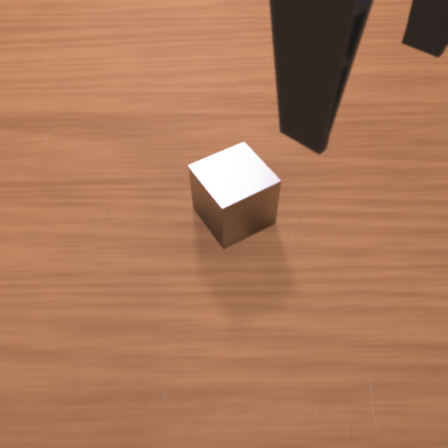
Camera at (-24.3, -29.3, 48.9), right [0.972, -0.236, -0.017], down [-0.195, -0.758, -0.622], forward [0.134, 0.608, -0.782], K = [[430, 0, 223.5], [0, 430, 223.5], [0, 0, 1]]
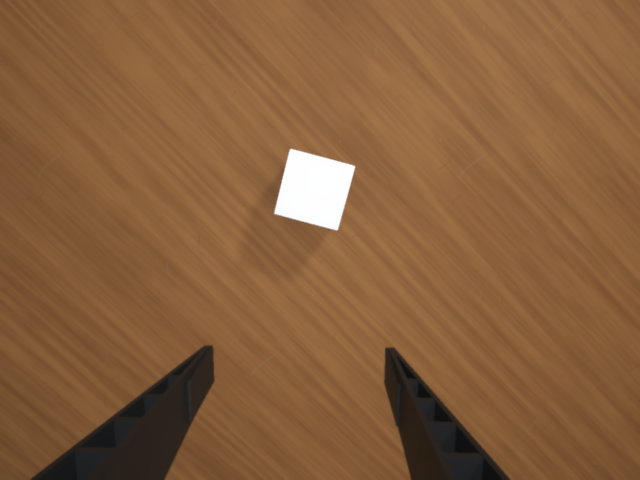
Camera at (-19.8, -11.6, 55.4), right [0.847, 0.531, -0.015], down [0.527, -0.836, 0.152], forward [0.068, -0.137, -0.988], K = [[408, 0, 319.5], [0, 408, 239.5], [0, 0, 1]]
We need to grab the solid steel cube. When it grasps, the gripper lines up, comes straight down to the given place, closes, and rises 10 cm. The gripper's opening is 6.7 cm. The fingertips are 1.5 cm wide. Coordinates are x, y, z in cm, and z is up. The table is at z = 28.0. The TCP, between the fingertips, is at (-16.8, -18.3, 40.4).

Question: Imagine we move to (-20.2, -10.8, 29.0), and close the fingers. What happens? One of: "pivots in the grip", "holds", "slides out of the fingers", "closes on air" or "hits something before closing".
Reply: holds
